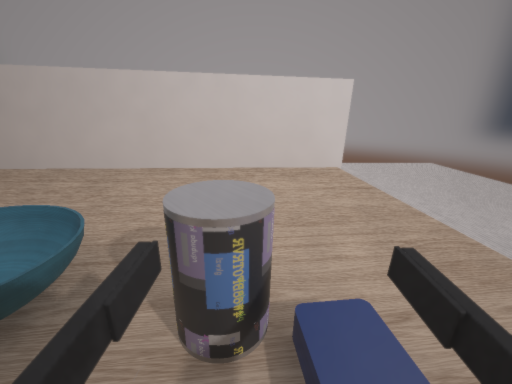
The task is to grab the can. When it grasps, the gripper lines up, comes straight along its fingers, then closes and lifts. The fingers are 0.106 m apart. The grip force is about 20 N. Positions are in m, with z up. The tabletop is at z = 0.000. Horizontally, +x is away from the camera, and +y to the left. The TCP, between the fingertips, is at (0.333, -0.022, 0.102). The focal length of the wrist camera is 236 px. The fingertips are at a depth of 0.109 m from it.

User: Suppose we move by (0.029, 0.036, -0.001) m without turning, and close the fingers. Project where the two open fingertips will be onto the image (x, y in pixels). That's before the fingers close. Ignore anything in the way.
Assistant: (116, 225) and (300, 230)

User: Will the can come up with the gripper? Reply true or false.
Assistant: false
